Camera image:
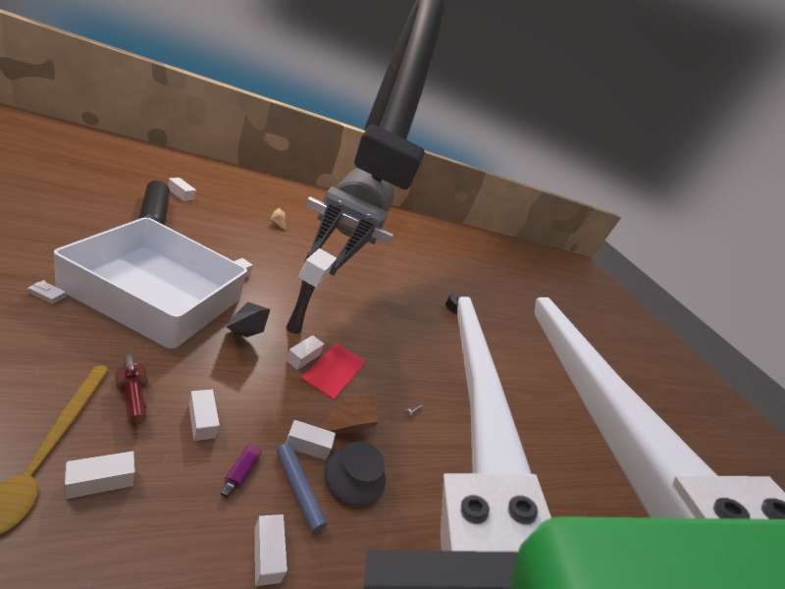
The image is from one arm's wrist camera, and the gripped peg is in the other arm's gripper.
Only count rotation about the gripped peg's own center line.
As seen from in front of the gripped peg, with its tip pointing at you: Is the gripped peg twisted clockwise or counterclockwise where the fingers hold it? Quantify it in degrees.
5.5 deg clockwise
